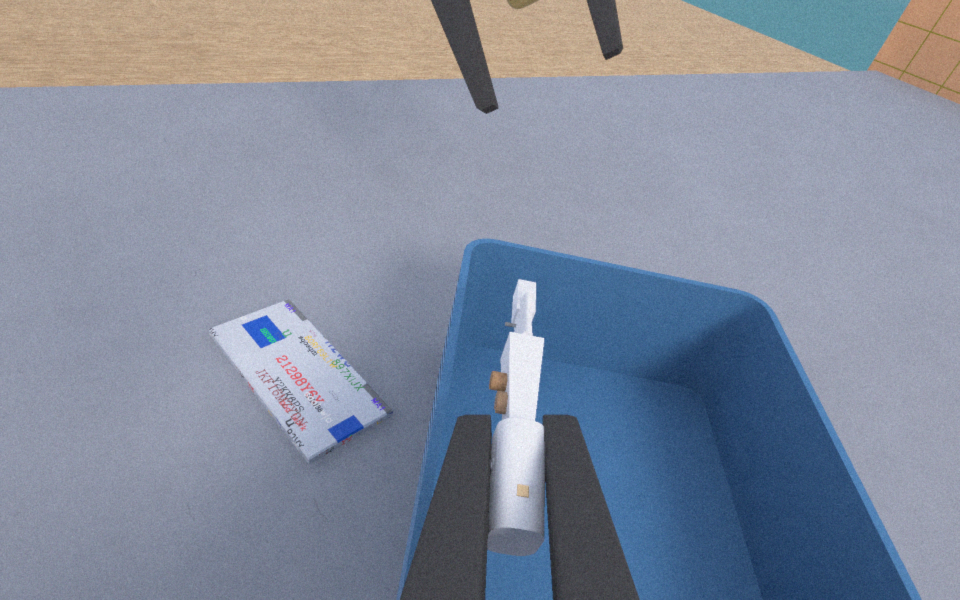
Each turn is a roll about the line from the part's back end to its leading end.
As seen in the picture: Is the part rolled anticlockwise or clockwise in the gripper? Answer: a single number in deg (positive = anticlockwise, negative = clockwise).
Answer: -14
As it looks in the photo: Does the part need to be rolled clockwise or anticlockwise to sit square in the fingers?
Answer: Anticlockwise
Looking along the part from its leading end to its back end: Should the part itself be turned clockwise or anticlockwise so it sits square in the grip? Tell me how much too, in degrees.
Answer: 14° clockwise
